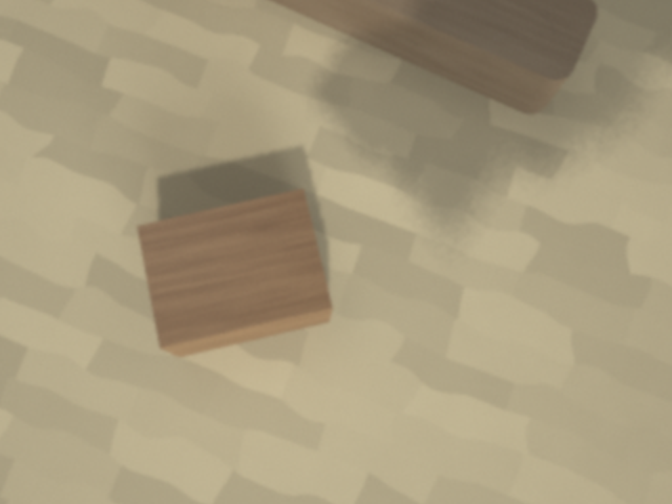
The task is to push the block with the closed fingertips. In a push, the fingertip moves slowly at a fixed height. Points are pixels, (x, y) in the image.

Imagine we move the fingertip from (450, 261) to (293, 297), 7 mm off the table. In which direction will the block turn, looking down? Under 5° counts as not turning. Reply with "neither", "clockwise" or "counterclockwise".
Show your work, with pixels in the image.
In the image, it goes mostly left.
The center of mass is at (238, 276). Projected to the push's height, it's at (241, 281).
The push's line passes below the center of mass.
Pushing left, below the center of mass, turns it clockwise.
Answer: clockwise
